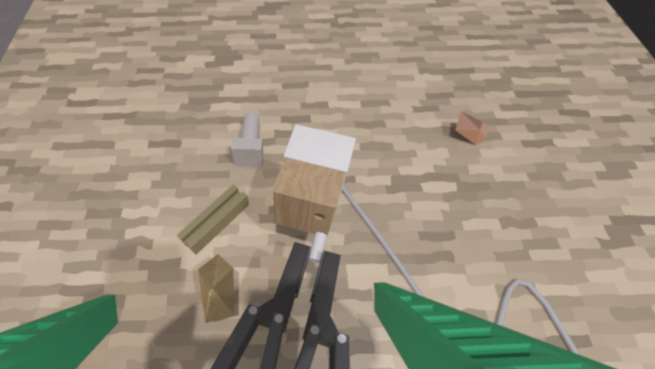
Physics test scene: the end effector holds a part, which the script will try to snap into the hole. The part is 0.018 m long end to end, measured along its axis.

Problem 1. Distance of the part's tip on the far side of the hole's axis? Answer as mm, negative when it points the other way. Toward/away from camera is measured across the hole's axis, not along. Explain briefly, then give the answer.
Tip at [321, 234], hole at [319, 216]
Gap along the axis ≈ 16.5 mm
Pushed straight in, it lands at [326, 213]
Its miss has a component of 4.5 px nearer to the camera
Scale that way ≈ 0.68 px/mm
Offset = 4.5 / 0.68 = 6.6 mm
Answer: -6.6
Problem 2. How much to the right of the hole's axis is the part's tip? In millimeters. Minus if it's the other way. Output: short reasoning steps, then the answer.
Tip at [321, 234], hole at [319, 216]
Gap along the axis ≈ 16.5 mm
Pushed straight in, it lands at [326, 213]
Its miss has a component of 6.5 px to the right
Scale that way ≈ 1.44 px/mm
Offset = 6.5 / 1.44 = 4.5 mm
Answer: 4.5
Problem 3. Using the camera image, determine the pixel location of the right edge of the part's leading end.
[326, 236]
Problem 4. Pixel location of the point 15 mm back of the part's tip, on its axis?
[315, 255]
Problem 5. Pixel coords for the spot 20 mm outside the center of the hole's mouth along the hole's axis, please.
[312, 241]
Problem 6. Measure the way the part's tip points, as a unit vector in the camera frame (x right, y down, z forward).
[0.29, -0.89, 0.36]
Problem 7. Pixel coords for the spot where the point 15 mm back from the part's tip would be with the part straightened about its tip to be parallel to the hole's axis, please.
[315, 255]
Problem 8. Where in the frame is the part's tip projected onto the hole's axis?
[313, 237]
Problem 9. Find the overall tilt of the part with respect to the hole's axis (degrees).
5 degrees
